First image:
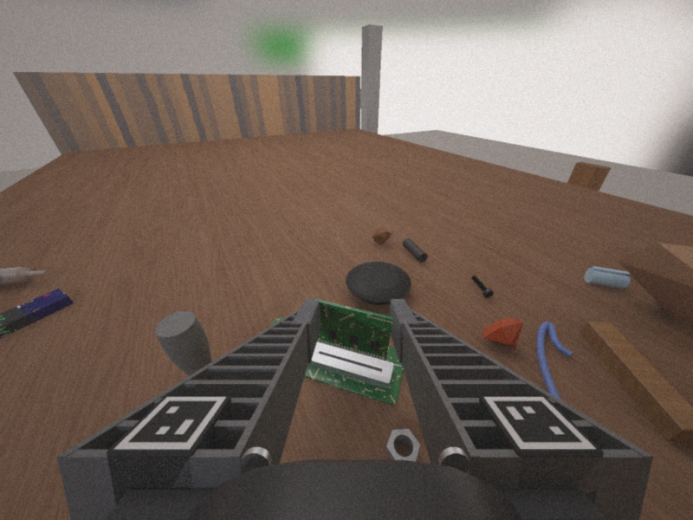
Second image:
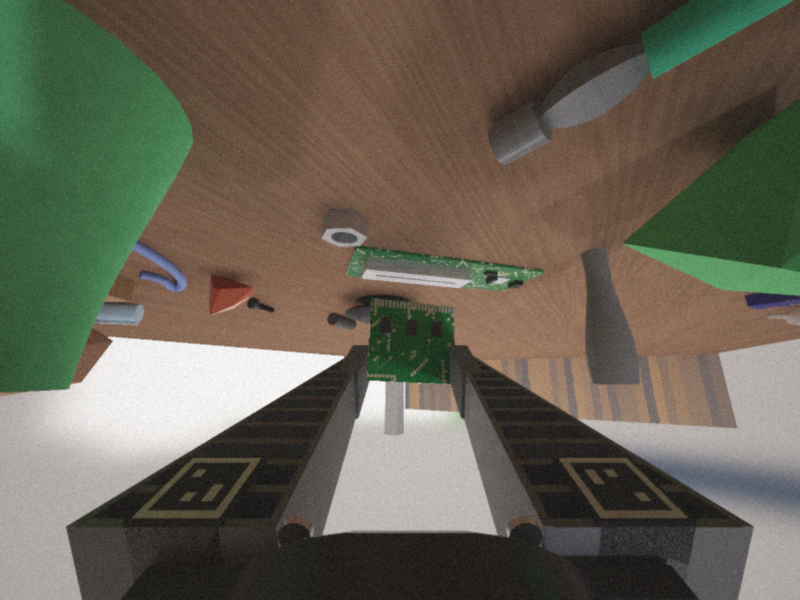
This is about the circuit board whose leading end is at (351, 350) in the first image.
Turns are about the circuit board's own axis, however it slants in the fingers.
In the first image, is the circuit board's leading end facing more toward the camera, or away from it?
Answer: away
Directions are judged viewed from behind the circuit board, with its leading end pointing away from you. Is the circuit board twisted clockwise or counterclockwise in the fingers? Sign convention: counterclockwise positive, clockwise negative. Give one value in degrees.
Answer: -16
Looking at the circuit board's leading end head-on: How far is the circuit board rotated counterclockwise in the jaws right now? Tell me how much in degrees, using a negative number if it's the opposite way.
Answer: 16
